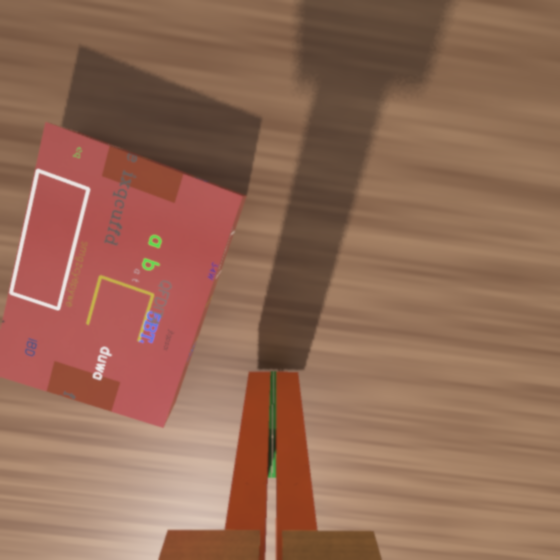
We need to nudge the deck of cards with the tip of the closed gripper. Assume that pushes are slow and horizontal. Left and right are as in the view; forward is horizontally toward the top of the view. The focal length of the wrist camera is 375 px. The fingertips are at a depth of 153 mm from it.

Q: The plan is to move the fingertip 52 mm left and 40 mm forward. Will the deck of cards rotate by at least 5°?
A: No
